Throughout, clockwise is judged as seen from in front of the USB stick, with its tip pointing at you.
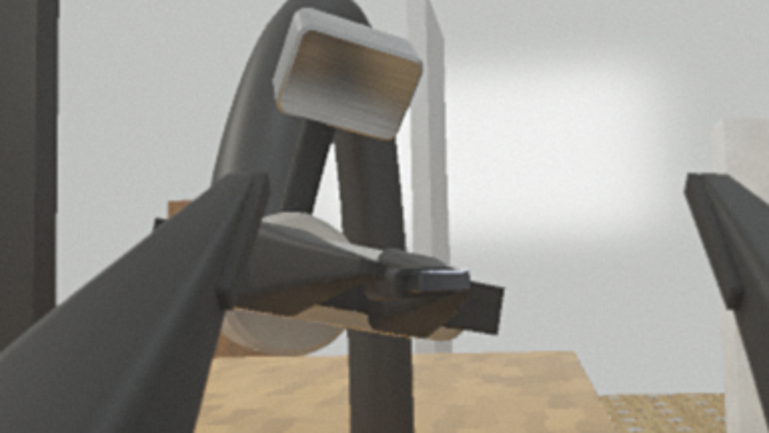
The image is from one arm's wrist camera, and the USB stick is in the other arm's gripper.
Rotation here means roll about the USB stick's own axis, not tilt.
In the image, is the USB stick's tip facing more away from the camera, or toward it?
toward
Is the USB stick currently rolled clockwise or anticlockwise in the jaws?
anticlockwise
